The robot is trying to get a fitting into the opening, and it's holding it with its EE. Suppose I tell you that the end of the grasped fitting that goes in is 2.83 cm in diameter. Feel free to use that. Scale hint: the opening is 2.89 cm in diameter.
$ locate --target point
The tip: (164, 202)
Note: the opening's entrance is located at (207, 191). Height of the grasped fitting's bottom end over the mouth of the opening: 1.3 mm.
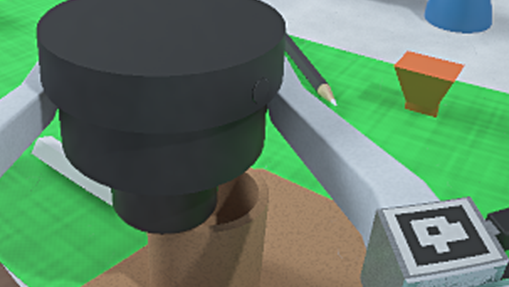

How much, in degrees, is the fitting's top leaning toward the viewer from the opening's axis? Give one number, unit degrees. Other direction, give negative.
-2
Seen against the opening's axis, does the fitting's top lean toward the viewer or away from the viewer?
Away
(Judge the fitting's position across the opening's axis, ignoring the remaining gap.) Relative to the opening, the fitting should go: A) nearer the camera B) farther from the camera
B
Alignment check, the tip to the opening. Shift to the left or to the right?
Right
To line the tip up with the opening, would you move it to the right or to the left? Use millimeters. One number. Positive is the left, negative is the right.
-11.6
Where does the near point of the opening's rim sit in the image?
(208, 225)
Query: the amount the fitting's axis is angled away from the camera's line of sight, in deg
51°
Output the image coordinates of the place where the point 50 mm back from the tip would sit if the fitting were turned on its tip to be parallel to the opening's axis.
(161, 38)
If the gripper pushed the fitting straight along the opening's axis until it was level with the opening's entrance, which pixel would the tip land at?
(164, 206)
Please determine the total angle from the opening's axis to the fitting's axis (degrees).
2°
